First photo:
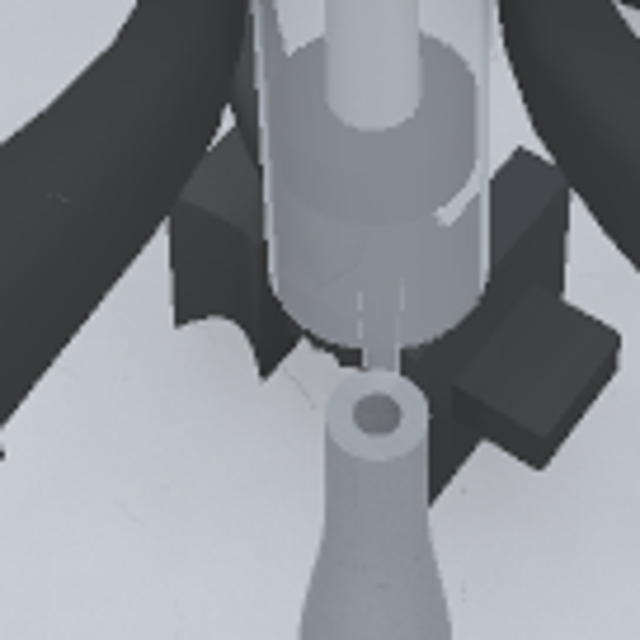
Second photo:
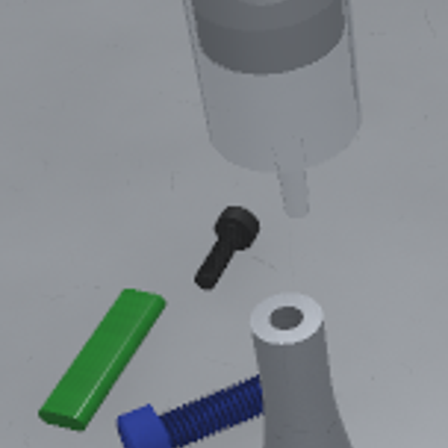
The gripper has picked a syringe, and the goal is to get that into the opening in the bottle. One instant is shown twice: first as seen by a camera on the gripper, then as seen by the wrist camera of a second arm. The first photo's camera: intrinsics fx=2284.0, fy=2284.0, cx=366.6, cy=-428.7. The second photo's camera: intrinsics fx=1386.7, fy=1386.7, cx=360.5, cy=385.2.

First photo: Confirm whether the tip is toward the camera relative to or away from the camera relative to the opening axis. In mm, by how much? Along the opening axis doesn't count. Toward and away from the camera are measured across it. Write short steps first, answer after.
The first photo: tip at (381, 375), opening at (377, 414)
The second photo: tip at (297, 210), opening at (286, 318)
Let g be the gap along the axis, d the offset away from the first photo's camera, and s the offset to the right in the first photo
s ≈ 0.4 mm
In the first photo it looks 3.3 mm out along the axis: 0.59 g + 0.81 d = 3.3
In the second photo it looks 14.1 mm out along the axis: 0.73 g - 0.54 d + 0.43 s = 14.1
Solving: g = 14.4 mm, d = -6.4 mm
Answer: toward, 6.4 mm

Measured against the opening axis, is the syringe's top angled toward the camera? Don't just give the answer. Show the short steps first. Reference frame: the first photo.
If it were straight, the syringe would be seen about 37° from end-on
It's seen about 39° from end-on
Its top leans 39 - 37 = 2° away from the camera, so its tip points toward the camera
Answer: no
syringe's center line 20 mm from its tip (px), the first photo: (377, 222)
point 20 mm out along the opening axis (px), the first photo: (378, 280)
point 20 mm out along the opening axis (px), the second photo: (269, 207)
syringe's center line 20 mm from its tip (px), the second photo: (280, 90)
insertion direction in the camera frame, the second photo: [0.07, 0.68, 0.73]
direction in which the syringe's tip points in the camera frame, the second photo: [0.07, 0.65, 0.76]
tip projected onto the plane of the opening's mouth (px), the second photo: (307, 289)
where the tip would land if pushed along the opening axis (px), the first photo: (380, 472)

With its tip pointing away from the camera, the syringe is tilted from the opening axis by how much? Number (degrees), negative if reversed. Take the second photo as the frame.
3

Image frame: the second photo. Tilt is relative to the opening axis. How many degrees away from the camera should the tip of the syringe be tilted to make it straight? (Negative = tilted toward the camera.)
-3°
